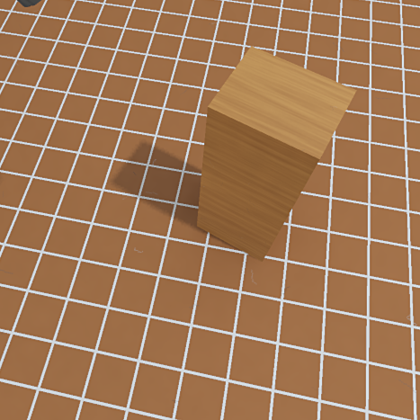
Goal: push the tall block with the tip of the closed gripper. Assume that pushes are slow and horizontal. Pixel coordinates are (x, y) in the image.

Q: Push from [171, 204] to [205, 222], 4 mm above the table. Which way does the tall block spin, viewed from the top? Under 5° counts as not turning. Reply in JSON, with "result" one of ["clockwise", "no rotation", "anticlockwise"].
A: {"result": "anticlockwise"}
